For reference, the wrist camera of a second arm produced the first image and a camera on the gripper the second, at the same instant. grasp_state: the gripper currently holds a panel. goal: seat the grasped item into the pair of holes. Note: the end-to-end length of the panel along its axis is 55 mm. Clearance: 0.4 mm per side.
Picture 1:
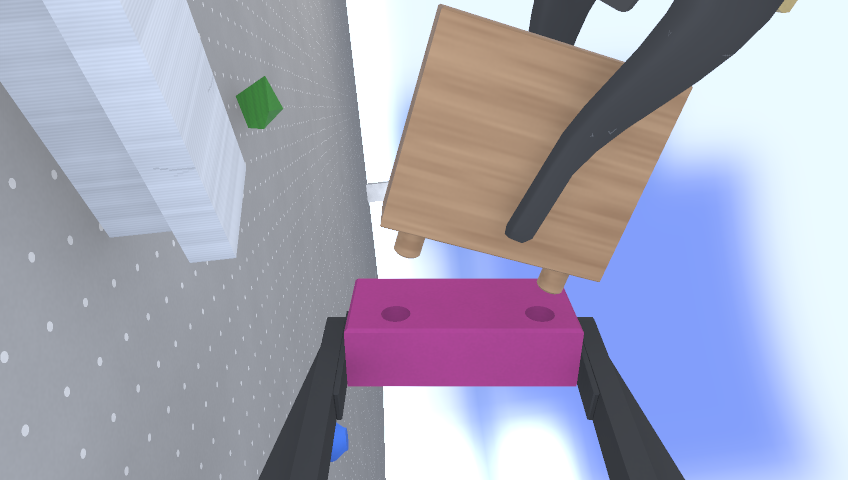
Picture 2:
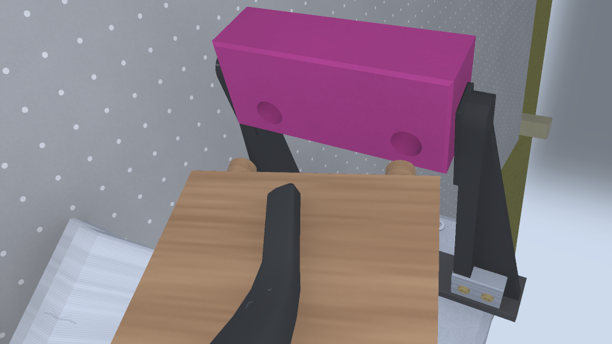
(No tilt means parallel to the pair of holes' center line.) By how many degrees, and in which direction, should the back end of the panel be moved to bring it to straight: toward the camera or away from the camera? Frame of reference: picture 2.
9°, away from the camera
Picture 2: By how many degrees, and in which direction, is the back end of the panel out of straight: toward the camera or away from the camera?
9°, toward the camera
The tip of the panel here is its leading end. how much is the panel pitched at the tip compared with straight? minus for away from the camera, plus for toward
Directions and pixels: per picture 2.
-9°
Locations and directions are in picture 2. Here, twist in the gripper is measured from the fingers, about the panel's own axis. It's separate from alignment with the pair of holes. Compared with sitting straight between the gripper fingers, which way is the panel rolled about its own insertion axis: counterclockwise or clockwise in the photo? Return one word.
clockwise
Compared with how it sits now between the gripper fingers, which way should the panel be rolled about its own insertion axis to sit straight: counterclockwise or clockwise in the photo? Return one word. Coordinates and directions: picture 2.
counterclockwise
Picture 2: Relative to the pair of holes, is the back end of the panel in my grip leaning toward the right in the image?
Yes
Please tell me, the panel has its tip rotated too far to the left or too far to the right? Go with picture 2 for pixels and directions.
Too far to the left.
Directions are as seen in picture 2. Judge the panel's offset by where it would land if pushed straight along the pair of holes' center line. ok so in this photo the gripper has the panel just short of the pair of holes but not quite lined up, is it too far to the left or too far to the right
too far to the right
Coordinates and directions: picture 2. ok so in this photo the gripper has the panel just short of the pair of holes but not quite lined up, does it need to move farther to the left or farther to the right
farther to the left
